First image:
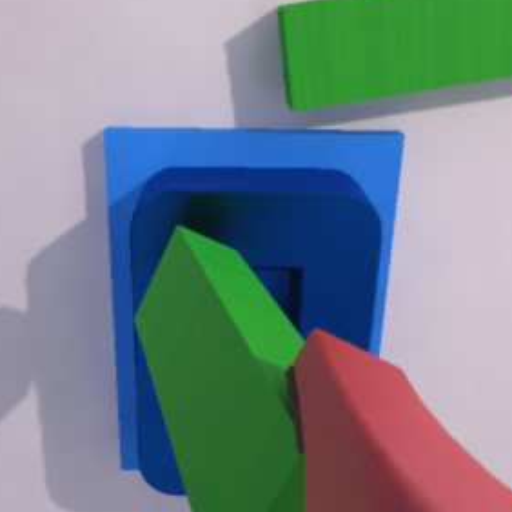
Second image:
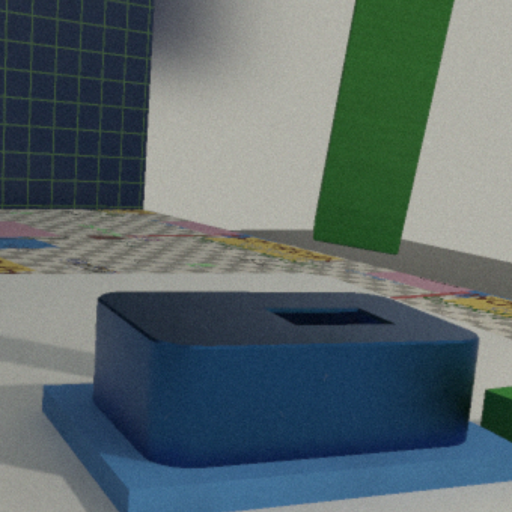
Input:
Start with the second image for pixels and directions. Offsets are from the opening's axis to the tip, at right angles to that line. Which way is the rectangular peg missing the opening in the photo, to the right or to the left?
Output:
It's missing it to the right.

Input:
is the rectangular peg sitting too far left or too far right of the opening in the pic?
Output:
too far right

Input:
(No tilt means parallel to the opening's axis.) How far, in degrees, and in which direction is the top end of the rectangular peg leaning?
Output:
5.6° to the right

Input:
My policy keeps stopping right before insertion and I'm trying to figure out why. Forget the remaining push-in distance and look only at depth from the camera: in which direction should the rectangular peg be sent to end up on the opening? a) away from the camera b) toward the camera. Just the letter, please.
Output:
b

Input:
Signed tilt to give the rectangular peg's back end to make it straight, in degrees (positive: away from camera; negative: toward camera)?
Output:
+10.1°
